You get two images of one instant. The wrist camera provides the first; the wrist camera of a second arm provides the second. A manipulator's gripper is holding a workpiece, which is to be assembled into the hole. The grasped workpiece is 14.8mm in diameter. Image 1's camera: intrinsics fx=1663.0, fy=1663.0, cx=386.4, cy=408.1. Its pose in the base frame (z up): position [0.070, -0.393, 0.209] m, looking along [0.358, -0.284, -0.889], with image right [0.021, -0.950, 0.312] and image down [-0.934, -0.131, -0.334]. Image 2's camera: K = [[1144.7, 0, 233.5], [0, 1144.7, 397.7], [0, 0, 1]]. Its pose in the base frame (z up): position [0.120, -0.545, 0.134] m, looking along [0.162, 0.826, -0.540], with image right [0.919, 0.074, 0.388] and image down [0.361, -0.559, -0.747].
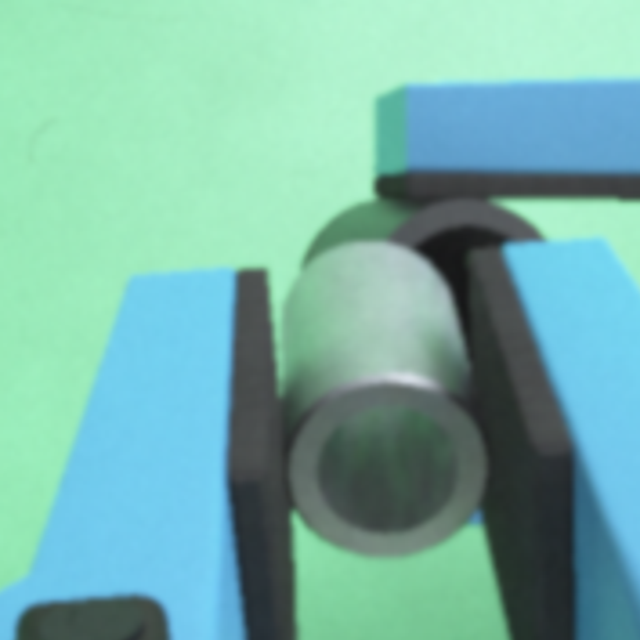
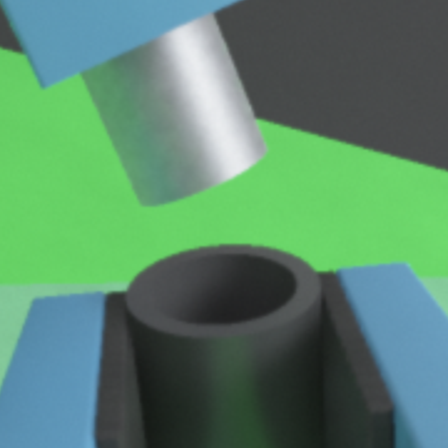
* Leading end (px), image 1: [367, 323]
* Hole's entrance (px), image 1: [467, 308]
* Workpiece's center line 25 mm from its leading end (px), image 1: [385, 455]
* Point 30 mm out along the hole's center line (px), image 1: [594, 334]
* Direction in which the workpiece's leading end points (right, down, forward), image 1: [-0.06, -0.43, 0.90]
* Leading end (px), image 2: [203, 175]
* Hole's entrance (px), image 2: [222, 287]
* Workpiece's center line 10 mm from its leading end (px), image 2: [164, 87]
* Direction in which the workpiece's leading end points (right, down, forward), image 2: [0.39, 0.85, 0.37]
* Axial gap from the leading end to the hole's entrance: 7.5 mm
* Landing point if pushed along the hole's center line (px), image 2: [208, 239]
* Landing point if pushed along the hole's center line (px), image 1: [345, 317]

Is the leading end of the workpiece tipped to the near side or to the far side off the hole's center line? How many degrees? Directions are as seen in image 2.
Near side, 11°

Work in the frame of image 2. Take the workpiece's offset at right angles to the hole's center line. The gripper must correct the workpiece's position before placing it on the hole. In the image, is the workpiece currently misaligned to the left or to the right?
To the left

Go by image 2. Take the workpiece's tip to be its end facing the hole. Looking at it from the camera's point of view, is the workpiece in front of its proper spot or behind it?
behind

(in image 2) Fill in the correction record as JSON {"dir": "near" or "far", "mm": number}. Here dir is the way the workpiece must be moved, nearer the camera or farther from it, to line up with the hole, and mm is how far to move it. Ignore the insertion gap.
{"dir": "near", "mm": 11.4}

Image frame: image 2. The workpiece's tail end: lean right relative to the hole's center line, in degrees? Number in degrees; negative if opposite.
-18

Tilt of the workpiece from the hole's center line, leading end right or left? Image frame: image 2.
Right

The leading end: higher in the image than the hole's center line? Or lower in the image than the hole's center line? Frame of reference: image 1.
Lower

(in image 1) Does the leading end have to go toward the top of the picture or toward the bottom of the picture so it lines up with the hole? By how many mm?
Up, 3.4 mm
